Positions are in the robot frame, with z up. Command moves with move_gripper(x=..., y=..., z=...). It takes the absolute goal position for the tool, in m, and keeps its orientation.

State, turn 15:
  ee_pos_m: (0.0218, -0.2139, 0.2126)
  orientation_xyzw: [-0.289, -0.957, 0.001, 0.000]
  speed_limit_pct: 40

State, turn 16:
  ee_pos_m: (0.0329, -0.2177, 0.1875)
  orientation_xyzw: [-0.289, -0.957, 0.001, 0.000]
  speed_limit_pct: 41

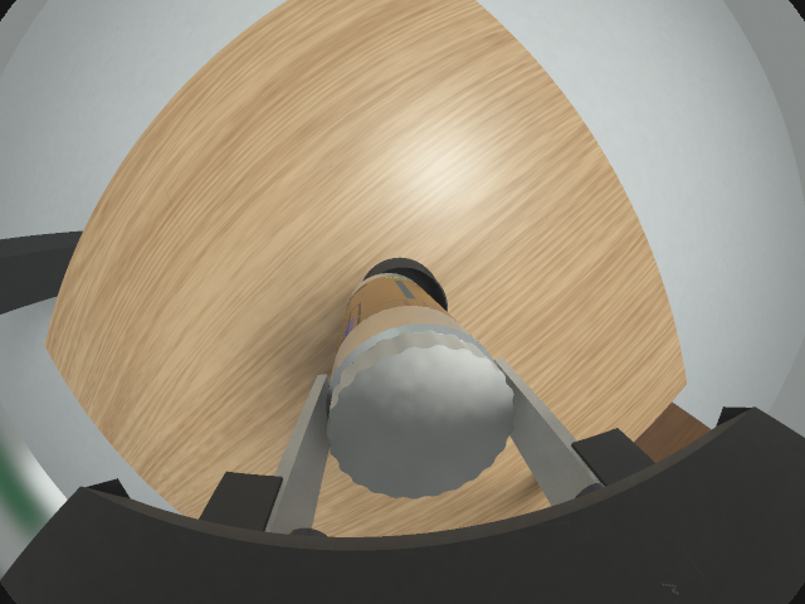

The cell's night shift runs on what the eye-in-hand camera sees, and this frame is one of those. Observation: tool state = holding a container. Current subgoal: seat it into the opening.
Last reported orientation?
[-0.289, -0.957, 0.001, 0.000]
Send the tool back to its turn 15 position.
move_gripper(x=0.0218, y=-0.2139, z=0.2126)
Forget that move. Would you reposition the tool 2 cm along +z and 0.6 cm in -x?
move_gripper(x=0.0269, y=-0.2177, z=0.2075)
